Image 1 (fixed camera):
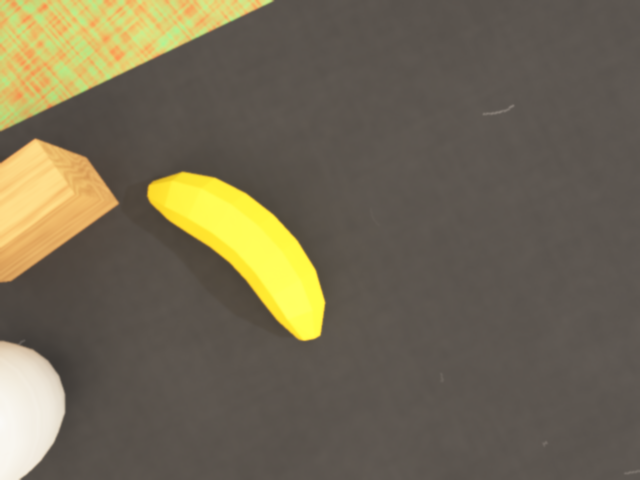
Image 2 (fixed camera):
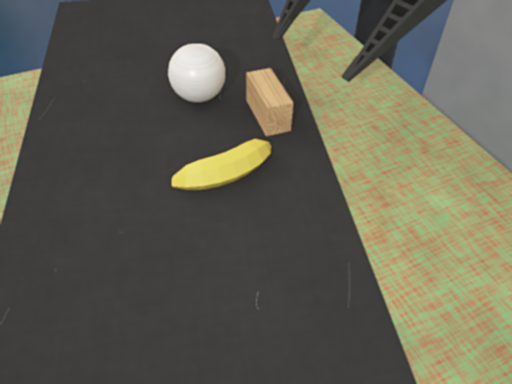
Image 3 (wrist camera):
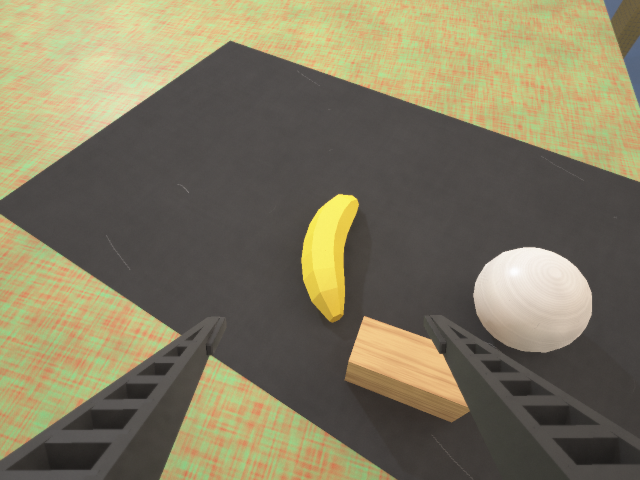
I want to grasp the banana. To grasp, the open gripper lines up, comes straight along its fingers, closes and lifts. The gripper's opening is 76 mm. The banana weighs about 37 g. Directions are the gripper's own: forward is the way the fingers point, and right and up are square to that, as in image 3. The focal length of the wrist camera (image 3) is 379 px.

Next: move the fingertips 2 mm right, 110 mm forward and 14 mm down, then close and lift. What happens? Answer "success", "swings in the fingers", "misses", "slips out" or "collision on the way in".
success
